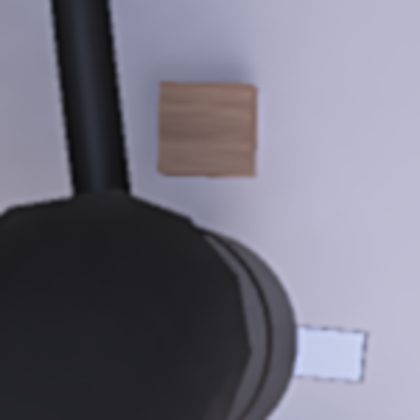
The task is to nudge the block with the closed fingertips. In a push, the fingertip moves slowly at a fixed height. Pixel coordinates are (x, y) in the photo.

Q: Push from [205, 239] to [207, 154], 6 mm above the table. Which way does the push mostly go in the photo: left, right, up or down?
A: up

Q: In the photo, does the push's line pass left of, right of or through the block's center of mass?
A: Through it

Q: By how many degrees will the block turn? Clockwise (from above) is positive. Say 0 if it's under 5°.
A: 0
